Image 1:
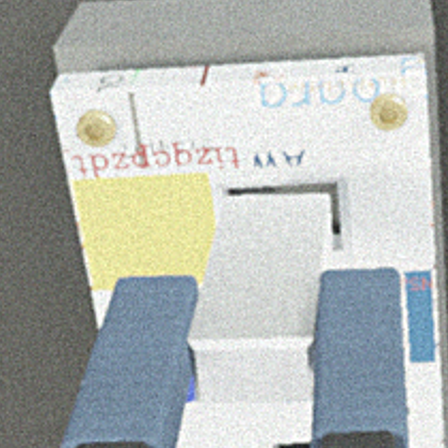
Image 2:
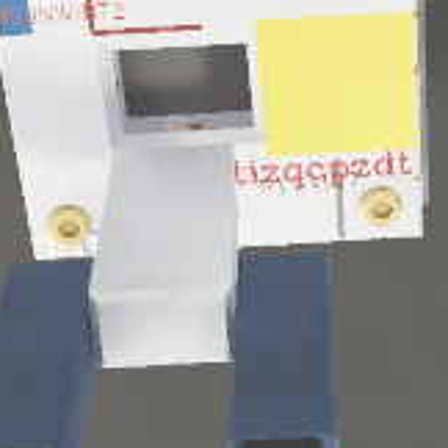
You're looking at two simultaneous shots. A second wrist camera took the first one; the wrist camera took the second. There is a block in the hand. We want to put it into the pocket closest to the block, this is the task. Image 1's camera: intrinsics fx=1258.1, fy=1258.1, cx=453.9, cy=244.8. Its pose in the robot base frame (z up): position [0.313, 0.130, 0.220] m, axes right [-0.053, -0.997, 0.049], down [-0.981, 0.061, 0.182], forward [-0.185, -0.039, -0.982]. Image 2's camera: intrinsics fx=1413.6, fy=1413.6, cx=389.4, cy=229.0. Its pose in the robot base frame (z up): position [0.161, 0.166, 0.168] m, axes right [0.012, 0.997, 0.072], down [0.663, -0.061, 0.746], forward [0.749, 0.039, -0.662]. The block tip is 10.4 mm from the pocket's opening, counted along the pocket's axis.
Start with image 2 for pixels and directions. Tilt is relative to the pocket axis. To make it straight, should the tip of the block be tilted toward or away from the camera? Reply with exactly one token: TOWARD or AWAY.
TOWARD
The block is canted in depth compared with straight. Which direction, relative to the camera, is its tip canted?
Away from the camera
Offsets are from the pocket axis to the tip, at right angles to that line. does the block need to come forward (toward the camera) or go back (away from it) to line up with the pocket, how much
forward, 6.3 mm
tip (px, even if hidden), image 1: [279, 220]
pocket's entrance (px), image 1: [283, 225]
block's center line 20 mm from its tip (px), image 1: [266, 300]
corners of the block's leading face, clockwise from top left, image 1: [231, 198], [323, 196], [326, 242], [236, 244]
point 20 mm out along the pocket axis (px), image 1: [274, 295]
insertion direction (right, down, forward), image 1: [-0.06, -0.49, 0.87]
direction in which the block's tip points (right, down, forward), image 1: [-0.03, -0.51, 0.86]
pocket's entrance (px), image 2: [183, 94]
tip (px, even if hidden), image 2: [177, 176]
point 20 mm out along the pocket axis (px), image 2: [172, 166]
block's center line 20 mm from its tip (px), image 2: [170, 255]
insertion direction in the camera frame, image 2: [-0.06, -0.49, 0.87]
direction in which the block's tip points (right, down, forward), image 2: [-0.09, -0.47, 0.88]
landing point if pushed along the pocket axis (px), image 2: [182, 139]
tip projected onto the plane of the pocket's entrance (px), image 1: [283, 187]
